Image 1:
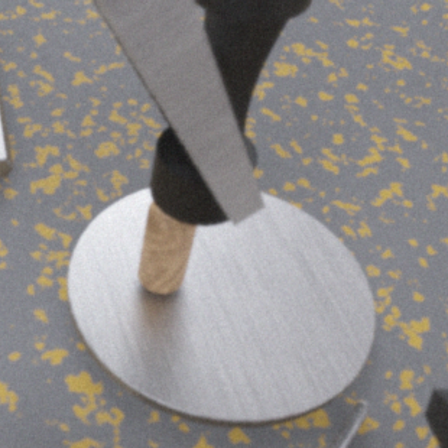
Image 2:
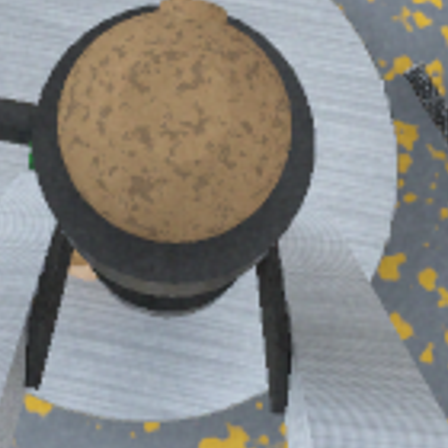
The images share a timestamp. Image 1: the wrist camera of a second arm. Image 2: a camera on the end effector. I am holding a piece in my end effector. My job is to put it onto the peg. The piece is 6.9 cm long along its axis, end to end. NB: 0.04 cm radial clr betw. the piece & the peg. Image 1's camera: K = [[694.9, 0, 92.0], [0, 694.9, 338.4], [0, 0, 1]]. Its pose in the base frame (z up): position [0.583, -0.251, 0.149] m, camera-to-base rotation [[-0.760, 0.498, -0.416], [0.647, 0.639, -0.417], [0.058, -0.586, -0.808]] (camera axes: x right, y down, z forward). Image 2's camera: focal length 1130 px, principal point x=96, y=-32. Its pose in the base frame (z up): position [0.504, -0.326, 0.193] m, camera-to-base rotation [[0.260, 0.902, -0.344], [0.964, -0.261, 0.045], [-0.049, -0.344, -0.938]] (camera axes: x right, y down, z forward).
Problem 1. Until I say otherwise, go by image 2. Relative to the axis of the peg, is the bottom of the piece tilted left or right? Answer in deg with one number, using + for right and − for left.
0
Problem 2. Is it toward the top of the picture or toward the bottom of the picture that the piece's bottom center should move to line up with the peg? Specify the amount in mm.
4.1 mm up
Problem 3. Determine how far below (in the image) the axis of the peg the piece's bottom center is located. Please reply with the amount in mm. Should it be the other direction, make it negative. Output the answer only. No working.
4.1
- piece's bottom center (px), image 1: x=196, y=193
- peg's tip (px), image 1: x=175, y=207
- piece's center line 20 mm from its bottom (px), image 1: x=215, y=115
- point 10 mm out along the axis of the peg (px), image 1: x=181, y=175
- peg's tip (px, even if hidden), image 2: x=79, y=216
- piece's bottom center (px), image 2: x=166, y=231
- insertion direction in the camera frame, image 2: [0.05, 0.34, 0.94]
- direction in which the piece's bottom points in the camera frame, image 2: [0.05, 0.34, 0.94]
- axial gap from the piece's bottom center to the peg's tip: 16.0 mm
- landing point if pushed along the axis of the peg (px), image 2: x=165, y=245
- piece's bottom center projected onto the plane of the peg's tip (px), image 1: x=184, y=244
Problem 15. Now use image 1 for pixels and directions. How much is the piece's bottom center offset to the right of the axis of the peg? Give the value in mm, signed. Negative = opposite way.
4.2
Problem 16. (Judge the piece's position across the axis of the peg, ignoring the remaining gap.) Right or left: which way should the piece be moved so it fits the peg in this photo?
left
